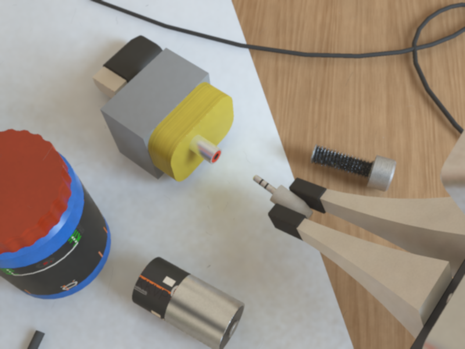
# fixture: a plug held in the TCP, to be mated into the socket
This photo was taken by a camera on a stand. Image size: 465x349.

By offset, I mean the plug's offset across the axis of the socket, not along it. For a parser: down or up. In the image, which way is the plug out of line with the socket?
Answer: up

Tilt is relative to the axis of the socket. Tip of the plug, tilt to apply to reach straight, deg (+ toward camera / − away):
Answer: -4°

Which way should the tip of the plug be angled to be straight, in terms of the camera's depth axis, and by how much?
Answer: Away from the camera, 4°

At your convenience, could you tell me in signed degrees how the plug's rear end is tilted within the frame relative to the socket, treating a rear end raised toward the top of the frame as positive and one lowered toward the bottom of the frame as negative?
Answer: -3°

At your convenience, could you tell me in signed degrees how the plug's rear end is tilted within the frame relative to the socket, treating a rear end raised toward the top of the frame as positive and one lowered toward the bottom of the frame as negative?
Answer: -3°
